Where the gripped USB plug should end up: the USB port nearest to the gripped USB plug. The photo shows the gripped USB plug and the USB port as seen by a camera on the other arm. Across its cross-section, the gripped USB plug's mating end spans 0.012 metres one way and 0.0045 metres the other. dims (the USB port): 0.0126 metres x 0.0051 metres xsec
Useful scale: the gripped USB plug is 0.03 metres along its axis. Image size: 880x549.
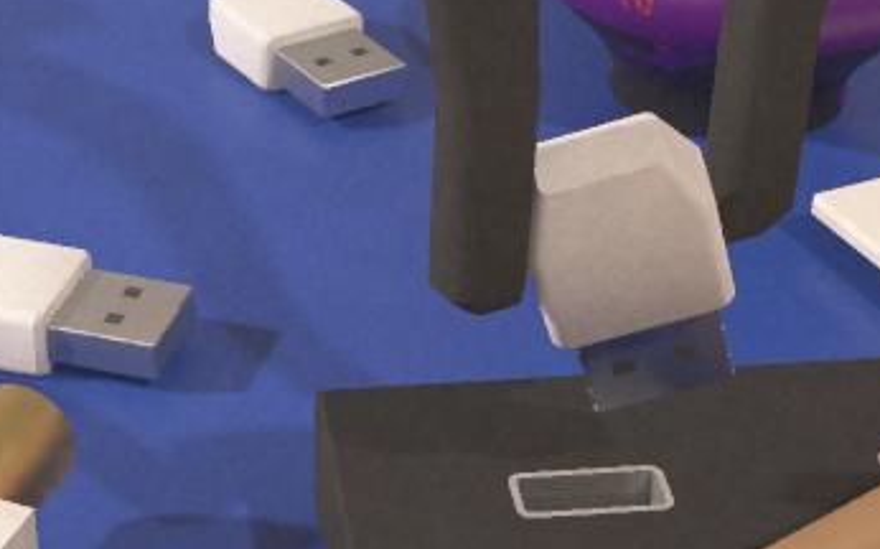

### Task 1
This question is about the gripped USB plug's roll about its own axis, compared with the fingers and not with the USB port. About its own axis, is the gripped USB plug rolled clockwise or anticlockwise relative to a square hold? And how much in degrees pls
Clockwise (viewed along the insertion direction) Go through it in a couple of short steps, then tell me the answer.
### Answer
Across its tip, its midline runs from [591, 393] to [729, 357]
Square in the fingers, that would run from [600, 412] to [719, 338]
So it's rolled about 21° clockwise
Answer: Clockwise, 21 degrees
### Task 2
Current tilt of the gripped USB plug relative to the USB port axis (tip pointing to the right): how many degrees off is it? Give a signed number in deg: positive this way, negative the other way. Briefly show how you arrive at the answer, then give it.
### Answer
Tip at [659, 375]
30 mm back along its center line: [597, 153]
If it were straight, that would be at [698, 54]
The difference has a component of 88.3 px to the left
At about 13.28 px/mm, that's 88.3 / 13.28 = 6.6 mm
Its rear end leans asin(6.6 / 30) = 13° that way, so its tip points to the right
Answer: 13
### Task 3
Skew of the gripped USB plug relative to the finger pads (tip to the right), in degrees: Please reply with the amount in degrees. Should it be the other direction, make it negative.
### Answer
24
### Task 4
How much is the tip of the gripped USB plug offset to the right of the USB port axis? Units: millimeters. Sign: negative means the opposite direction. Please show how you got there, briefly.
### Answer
Tip at [659, 375], USB port at [590, 491]
Gap along the axis ≈ 12.0 mm
Pushed straight in, it lands at [646, 488]
Its miss has a component of 55.2 px to the right
Scale that way ≈ 11.45 px/mm
Offset = 55.2 / 11.45 = 4.8 mm
Answer: 4.8
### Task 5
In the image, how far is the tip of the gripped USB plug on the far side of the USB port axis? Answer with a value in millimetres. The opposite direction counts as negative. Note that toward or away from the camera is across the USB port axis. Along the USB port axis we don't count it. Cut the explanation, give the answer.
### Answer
1.3
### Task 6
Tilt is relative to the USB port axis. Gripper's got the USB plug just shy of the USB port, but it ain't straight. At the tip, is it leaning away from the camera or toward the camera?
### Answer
Away
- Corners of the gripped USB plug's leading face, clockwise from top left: [586, 373], [723, 336], [735, 378], [596, 415]
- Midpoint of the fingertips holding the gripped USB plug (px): [612, 262]
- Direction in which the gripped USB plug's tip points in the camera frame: [0.28, 0.51, 0.81]
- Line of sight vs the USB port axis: 53 degrees
